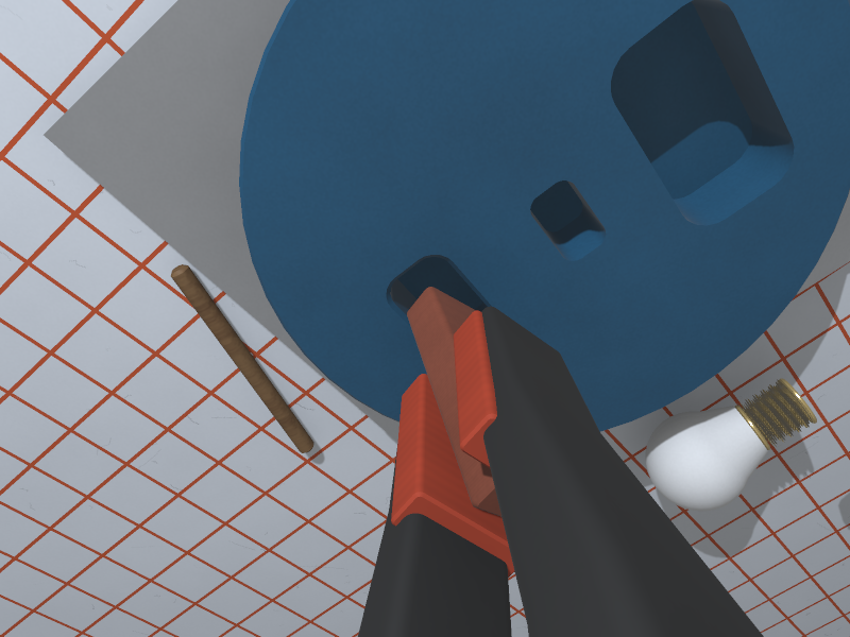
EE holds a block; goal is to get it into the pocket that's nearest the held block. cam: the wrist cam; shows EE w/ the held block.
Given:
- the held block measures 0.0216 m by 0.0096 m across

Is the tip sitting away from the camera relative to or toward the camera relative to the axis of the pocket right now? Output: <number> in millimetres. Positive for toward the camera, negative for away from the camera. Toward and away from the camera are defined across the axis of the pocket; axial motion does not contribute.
1

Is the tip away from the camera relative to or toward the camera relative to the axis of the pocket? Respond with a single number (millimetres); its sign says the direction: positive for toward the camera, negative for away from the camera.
1

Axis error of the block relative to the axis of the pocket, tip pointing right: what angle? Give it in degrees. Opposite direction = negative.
-6

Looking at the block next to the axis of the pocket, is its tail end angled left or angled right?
Right

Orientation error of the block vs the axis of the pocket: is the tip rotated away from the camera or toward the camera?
Toward

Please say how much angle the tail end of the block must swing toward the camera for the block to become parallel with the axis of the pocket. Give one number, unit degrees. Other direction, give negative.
5

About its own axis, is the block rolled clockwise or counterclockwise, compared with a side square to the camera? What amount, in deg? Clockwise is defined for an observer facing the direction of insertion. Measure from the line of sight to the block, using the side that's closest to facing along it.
Counterclockwise, 32 deg

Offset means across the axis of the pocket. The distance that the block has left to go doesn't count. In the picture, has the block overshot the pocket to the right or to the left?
It has overshot to the right.

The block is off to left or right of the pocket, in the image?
Right

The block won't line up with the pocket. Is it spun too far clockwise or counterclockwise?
It's spun 15° too far counterclockwise.

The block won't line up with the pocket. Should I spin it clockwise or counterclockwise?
Spin it 15° clockwise.

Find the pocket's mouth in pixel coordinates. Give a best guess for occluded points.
[446, 311]

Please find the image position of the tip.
[451, 317]

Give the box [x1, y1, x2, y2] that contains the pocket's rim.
[382, 251, 506, 365]

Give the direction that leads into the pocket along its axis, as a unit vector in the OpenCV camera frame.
[-0.11, -0.50, 0.86]

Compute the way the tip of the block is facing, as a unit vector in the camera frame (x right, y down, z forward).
[-0.23, -0.55, 0.80]

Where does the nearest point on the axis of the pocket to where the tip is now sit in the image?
[448, 320]

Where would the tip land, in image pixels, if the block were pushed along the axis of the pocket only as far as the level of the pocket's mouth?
[449, 308]
